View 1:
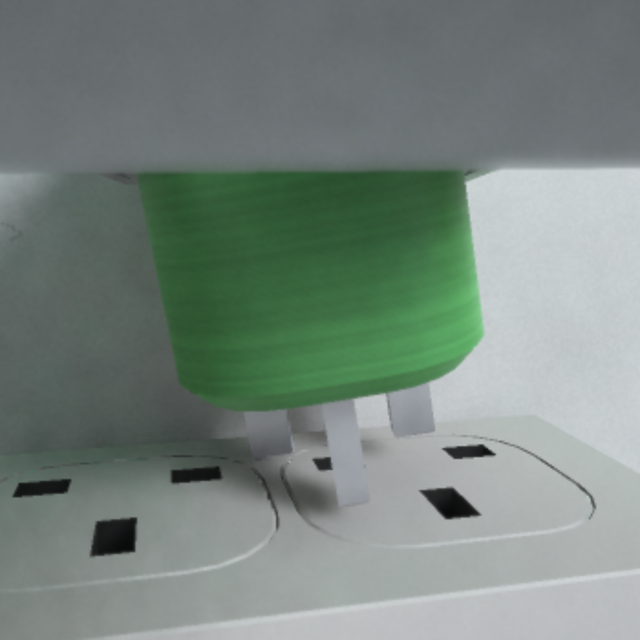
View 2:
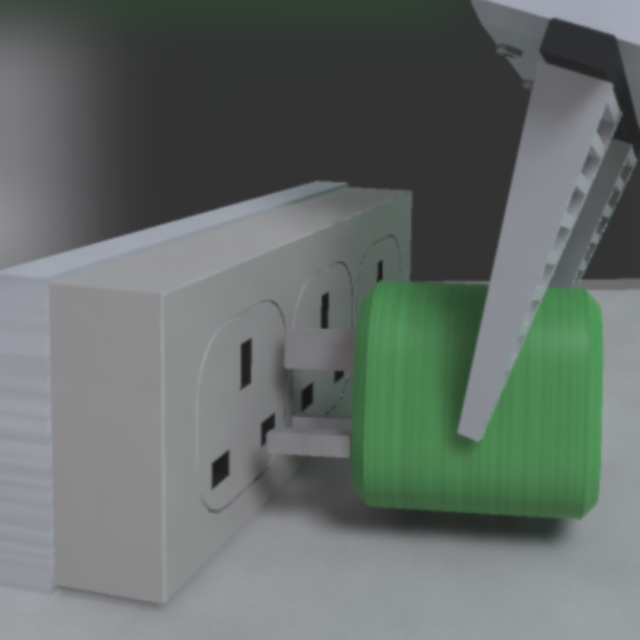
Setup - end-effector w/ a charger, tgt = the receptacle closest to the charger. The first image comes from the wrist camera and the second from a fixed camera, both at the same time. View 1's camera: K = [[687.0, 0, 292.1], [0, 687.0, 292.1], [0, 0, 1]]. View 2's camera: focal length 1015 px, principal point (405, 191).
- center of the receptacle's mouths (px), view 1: (428, 480)
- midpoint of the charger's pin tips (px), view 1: (348, 468)
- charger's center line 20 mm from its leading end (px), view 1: (325, 333)
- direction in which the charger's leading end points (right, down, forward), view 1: [0.17, 0.97, 0.17]
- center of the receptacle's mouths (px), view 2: (245, 401)
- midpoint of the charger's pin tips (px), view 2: (284, 384)
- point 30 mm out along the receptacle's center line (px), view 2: (393, 418)
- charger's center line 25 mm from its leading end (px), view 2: (405, 390)
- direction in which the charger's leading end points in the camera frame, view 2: [-0.99, -0.03, 0.11]
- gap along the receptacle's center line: 2.9 mm
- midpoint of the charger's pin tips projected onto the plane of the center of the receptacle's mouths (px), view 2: (270, 382)
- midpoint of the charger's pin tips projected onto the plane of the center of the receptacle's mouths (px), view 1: (347, 488)
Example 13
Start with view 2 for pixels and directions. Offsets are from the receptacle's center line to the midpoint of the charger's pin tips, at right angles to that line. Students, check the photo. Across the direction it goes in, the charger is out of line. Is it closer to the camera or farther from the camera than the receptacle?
Farther
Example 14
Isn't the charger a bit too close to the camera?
No
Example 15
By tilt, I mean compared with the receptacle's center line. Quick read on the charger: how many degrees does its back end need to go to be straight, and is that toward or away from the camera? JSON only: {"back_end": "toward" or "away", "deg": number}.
{"back_end": "toward", "deg": 9}
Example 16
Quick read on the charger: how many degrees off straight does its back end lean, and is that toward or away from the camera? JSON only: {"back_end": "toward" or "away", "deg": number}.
{"back_end": "away", "deg": 9}
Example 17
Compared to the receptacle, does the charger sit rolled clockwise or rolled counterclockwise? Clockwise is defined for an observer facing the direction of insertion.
clockwise
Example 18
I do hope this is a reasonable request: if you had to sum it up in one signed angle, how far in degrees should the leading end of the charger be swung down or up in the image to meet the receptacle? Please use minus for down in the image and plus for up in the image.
+3°
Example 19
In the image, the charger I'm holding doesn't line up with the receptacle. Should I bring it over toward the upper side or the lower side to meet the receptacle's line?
lower
